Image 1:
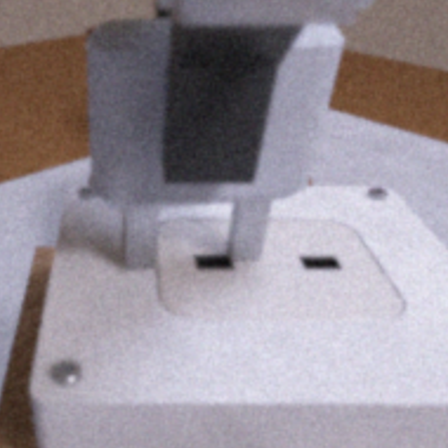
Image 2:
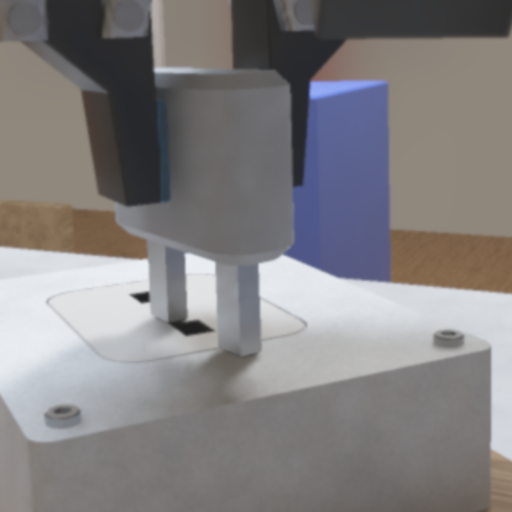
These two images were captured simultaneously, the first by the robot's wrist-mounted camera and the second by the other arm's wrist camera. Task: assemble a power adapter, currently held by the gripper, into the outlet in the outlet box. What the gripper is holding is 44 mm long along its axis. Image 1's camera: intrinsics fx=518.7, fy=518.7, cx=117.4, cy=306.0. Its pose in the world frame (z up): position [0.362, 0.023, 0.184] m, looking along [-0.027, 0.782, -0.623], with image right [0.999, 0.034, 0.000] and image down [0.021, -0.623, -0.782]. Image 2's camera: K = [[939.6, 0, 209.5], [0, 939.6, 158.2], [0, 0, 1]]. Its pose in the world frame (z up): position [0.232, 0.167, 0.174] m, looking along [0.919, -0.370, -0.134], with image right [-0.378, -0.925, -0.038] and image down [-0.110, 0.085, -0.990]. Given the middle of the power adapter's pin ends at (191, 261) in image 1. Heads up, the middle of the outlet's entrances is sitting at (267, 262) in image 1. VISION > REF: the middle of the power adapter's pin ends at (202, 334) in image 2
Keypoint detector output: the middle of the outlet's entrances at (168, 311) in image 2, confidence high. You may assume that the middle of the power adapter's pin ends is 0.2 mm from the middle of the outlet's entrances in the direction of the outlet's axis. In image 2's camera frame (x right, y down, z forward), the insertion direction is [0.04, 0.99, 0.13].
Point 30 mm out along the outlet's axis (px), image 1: (298, 116)
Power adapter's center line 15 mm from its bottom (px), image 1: (198, 195)
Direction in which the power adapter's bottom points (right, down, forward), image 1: [0.00, 0.78, 0.62]
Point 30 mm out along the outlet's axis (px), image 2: (161, 148)
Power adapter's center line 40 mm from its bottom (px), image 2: (192, 95)
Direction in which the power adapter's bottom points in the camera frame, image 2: [0.04, 0.99, 0.13]
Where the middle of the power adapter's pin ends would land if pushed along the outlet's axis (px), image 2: (202, 335)
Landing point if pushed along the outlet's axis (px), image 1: (191, 262)

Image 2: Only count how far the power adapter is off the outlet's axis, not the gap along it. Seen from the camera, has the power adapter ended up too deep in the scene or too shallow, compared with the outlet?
Too shallow

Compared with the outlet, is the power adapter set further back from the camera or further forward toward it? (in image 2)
Further forward

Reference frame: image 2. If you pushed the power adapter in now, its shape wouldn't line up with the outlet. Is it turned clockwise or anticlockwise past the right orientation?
It's turned anticlockwise past it.

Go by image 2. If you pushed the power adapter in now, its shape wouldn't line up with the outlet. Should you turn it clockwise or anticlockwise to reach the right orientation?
Turn it clockwise.

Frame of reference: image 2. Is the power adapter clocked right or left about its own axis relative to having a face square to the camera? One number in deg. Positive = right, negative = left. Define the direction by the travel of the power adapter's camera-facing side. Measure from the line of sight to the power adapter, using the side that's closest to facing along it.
32

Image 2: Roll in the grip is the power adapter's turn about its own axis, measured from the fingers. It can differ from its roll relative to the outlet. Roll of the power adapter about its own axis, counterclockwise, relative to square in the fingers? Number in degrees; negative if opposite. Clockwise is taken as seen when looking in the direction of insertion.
8

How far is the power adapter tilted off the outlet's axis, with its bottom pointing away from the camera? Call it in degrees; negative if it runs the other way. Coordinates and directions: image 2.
0
